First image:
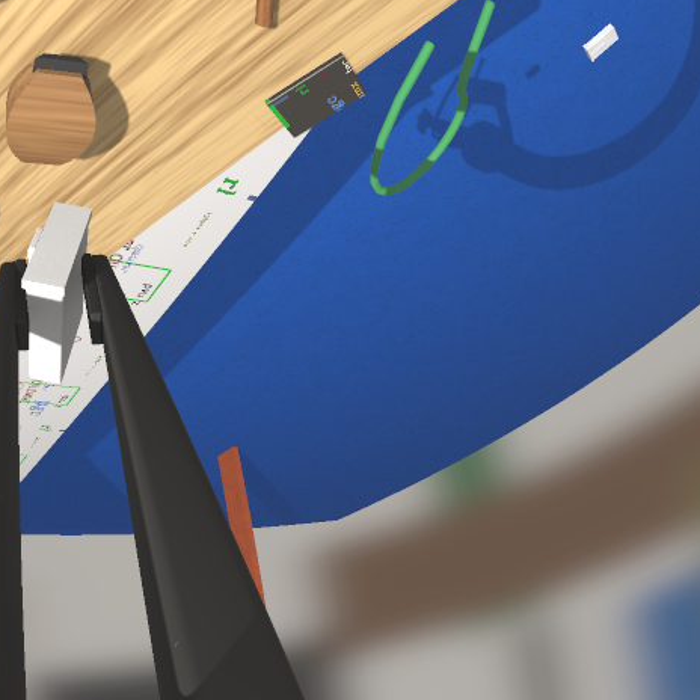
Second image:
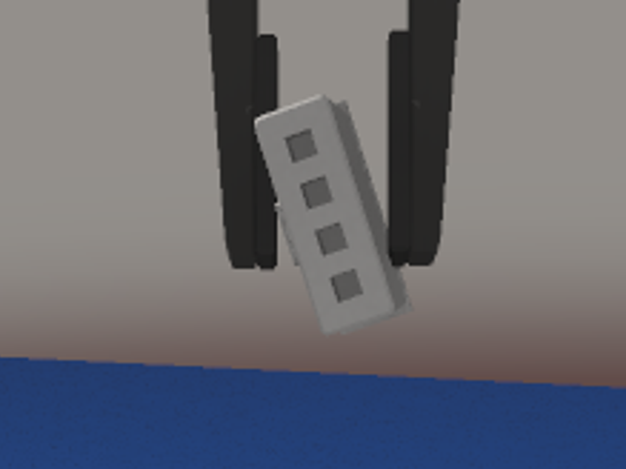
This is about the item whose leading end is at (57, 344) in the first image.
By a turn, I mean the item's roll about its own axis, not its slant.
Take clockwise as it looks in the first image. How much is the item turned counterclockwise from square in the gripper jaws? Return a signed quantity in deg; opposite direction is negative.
-18
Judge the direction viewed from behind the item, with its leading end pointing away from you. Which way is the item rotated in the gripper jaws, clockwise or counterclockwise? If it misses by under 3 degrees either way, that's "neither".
Clockwise
